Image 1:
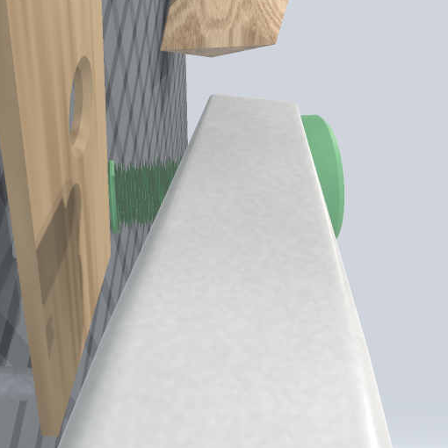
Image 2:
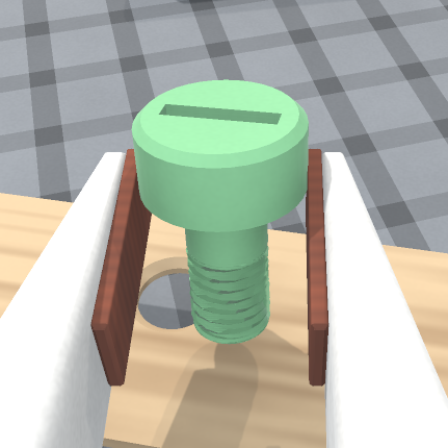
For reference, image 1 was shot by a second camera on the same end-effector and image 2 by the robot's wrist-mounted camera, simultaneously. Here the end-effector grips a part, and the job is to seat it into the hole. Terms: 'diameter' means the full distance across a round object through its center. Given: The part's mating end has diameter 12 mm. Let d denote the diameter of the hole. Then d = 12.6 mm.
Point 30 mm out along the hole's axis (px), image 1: (275, 125)
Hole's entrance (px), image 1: (81, 107)
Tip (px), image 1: (110, 197)
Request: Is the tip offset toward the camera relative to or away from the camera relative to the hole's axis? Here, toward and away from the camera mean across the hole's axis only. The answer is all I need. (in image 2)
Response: Toward
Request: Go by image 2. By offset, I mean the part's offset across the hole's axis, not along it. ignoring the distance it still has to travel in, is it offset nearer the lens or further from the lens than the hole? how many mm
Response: nearer the lens, 11 mm
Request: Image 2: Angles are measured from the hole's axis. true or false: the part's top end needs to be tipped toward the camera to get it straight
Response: true
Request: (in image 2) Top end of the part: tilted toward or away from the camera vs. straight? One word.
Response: away
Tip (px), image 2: (231, 318)
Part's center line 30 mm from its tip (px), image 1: (296, 184)
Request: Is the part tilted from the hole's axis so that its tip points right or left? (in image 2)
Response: Left
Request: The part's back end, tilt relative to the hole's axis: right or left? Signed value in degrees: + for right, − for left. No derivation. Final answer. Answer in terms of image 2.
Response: +2
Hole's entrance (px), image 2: (174, 293)
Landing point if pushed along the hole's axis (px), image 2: (233, 339)
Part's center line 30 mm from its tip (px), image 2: (222, 147)
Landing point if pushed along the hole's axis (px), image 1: (75, 194)
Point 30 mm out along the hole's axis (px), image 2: (153, 159)
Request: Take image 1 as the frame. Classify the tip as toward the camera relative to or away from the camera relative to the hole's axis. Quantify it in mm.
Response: Away, 1 mm
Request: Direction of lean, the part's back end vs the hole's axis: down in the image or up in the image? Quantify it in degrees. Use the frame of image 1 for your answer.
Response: Up, 8°
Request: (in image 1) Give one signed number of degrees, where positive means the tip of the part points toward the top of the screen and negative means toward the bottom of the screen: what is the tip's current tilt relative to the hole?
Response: -8
